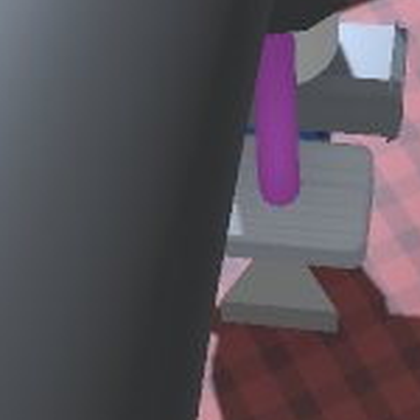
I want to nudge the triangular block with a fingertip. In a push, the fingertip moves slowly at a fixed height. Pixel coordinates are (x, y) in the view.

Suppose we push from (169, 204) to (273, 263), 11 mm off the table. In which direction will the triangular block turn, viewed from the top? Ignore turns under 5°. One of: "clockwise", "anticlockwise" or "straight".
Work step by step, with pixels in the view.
In the view, it goes mostly right.
The center of mass is at (279, 289).
The push's line passes above the center of mass.
Pushing right, above the center of mass, turns it clockwise.
Answer: clockwise
